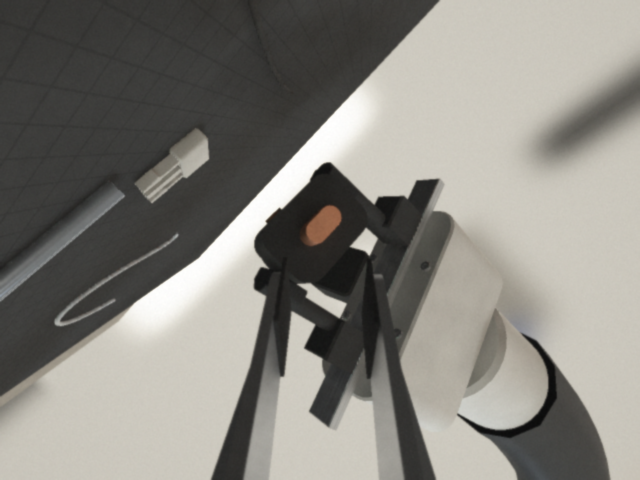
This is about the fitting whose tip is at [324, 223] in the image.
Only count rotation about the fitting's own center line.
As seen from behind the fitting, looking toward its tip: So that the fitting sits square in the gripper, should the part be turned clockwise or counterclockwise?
clockwise
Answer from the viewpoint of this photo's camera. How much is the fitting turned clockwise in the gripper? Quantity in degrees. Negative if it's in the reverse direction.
15
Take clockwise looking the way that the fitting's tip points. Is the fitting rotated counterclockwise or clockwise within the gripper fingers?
counterclockwise
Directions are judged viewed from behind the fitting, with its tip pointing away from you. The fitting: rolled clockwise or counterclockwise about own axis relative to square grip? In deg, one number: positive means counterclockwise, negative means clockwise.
15
